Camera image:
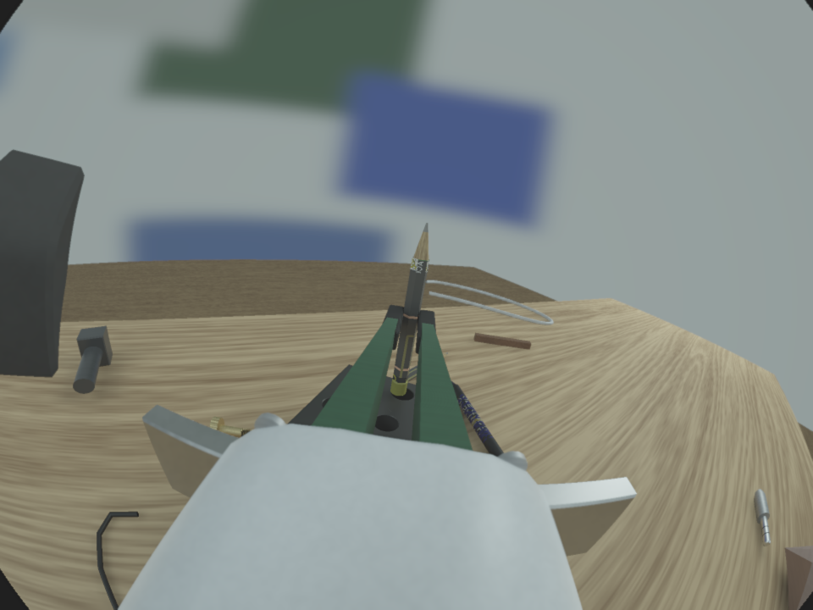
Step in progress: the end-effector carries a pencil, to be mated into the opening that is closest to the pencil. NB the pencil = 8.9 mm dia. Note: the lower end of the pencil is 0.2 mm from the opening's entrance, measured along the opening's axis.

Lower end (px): (397, 392)
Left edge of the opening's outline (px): (391, 391)
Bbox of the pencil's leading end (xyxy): [391, 389, 403, 396]
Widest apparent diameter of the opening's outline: 22 px
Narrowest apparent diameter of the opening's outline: 12 px
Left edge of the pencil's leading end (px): (392, 391)
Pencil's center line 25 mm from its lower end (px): (404, 354)
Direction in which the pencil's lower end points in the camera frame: [-0.16, 0.94, 0.30]
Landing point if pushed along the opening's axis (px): (397, 392)
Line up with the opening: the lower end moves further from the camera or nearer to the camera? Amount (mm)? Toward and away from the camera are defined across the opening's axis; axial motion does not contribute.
Further, 0.2 mm
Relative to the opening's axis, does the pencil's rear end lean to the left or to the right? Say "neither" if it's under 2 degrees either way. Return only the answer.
neither
